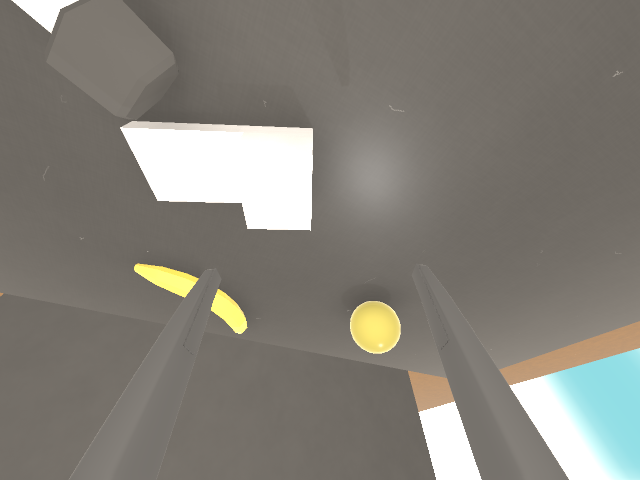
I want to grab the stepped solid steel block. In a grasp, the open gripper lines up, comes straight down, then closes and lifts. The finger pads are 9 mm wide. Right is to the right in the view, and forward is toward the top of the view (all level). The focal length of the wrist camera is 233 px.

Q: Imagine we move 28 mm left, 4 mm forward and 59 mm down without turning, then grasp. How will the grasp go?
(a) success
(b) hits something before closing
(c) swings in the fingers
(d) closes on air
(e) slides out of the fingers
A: d

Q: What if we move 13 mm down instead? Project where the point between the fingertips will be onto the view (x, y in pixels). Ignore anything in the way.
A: (316, 252)

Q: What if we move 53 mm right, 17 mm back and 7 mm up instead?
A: (418, 301)

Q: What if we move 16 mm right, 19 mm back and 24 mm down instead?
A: (342, 260)

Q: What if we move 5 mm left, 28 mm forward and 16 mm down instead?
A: (304, 205)
